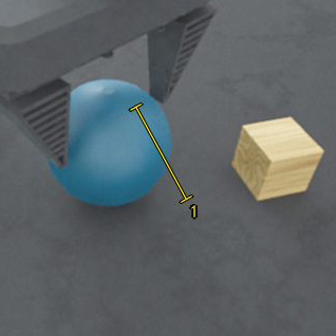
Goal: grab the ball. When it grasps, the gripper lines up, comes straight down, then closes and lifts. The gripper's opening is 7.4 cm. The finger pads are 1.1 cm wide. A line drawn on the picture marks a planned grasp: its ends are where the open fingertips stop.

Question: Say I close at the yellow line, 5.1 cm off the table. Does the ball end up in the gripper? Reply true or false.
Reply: false
